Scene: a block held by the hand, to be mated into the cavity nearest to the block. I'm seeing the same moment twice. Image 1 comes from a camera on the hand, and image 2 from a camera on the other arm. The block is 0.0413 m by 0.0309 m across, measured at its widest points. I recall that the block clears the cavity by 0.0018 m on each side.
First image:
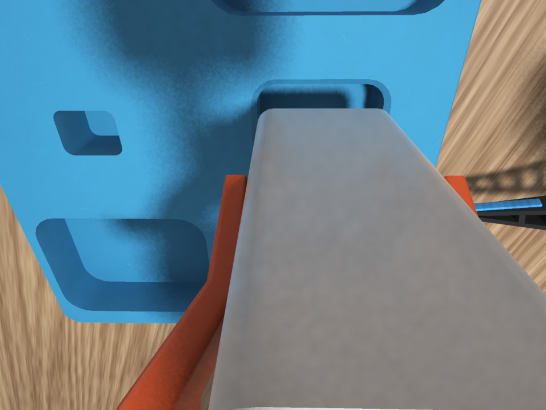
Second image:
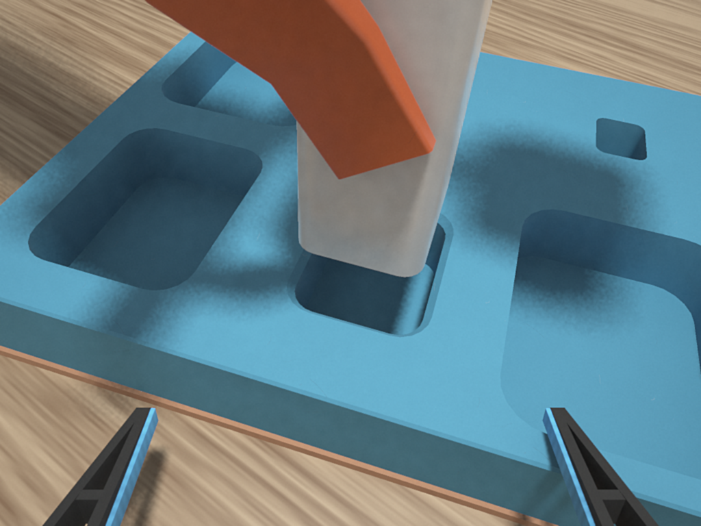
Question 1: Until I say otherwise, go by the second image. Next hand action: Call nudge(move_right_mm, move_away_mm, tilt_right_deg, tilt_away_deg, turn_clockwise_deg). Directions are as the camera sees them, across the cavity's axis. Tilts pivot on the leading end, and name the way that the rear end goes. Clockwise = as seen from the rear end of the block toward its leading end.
nudge(0.8, -0.8, 0, 0, 0)

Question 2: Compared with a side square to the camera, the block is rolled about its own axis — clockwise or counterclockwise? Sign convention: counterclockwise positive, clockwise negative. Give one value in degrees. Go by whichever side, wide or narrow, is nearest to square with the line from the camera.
-10
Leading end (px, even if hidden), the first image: (321, 154)
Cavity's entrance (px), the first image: (318, 134)
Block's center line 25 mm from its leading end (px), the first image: (330, 193)
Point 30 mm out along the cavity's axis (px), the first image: (328, 171)
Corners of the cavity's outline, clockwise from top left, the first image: (255, 85), (388, 85), (373, 176), (258, 176)
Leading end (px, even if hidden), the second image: (377, 210)
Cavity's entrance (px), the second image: (374, 255)
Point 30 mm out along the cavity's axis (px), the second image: (386, 170)
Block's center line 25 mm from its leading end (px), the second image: (388, 127)
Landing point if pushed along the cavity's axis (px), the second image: (372, 253)
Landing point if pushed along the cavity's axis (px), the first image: (316, 136)

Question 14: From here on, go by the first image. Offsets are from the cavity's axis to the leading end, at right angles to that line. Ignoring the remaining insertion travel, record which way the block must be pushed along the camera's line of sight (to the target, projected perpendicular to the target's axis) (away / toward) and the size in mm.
Toward, 0.7 mm

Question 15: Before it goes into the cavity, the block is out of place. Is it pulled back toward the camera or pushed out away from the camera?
Pushed out

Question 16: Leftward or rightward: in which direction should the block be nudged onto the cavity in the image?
Rightward

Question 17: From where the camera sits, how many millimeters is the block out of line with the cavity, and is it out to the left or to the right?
0.9 mm, to the left
